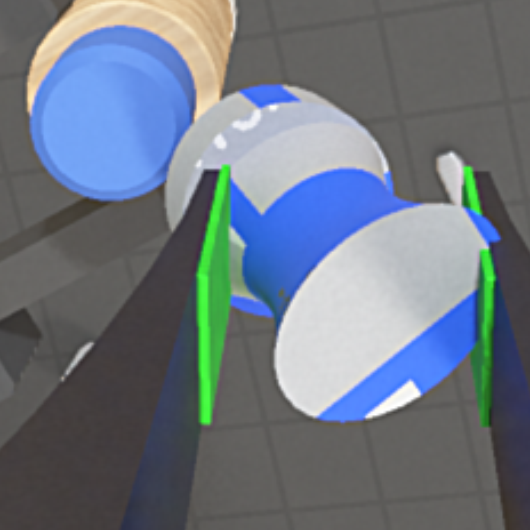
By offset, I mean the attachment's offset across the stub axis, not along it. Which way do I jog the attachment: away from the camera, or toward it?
toward

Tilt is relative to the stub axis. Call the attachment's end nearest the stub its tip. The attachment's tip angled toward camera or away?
away

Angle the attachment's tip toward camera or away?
toward

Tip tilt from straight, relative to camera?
5.5° away from the camera.

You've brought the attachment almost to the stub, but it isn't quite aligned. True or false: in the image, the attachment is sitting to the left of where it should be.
False

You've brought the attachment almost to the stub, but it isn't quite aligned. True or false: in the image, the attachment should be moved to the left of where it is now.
True

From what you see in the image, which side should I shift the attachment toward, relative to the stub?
The left

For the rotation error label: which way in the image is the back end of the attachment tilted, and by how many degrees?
Right, 16.1°

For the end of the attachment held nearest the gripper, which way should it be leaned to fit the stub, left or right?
left
